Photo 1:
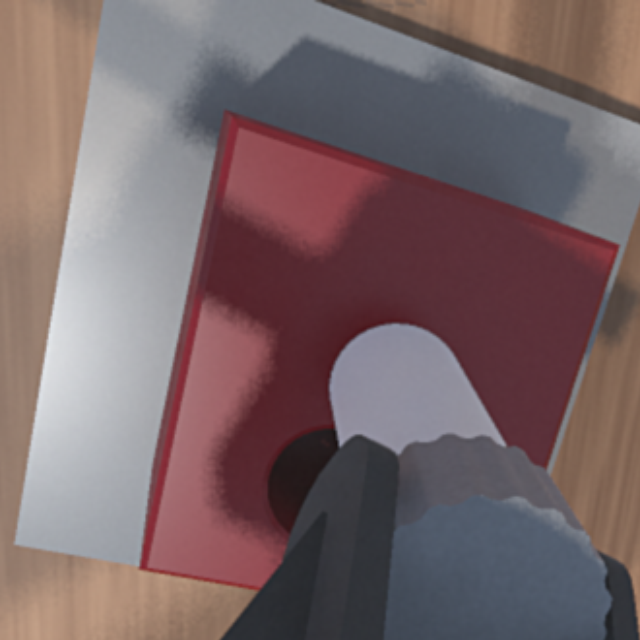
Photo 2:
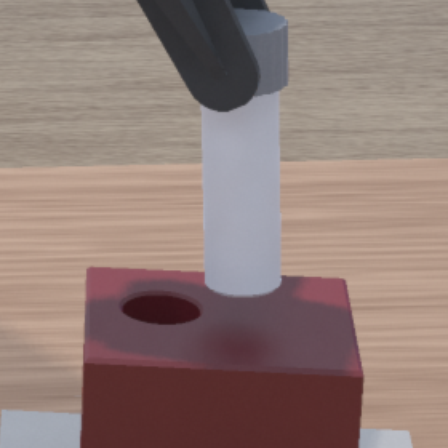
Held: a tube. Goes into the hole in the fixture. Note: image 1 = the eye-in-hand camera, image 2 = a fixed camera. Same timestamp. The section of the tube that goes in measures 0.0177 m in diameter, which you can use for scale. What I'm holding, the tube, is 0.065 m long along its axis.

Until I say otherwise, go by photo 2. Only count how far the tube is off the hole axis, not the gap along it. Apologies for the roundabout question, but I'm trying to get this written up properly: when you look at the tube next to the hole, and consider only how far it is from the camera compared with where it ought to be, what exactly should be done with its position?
Move it farther from the camera
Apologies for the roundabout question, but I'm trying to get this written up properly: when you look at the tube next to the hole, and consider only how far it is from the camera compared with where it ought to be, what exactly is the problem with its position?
It's too close to the camera
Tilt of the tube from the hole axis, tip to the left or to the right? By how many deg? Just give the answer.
Right, 4°
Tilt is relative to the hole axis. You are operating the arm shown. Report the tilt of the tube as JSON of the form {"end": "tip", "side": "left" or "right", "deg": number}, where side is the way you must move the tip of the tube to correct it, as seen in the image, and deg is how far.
{"end": "tip", "side": "left", "deg": 4}
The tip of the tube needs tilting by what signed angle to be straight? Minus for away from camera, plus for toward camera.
-2°
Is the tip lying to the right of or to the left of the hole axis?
Right
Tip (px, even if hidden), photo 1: (396, 388)
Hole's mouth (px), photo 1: (332, 491)
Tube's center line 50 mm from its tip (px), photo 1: (455, 544)
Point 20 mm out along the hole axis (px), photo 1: (349, 541)
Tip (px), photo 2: (242, 285)
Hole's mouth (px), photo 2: (161, 307)
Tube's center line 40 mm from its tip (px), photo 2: (240, 124)
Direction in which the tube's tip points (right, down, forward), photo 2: [0.07, 0.96, 0.28]
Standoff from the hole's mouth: 8 mm
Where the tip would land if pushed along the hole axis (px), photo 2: (241, 316)
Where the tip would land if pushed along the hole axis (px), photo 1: (387, 374)
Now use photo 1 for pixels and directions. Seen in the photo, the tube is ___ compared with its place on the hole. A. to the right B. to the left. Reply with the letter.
A
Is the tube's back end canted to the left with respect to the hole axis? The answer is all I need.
Yes
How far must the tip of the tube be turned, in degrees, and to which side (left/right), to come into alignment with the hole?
4 degrees, left
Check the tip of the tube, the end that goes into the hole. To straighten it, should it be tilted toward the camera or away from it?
Away from it
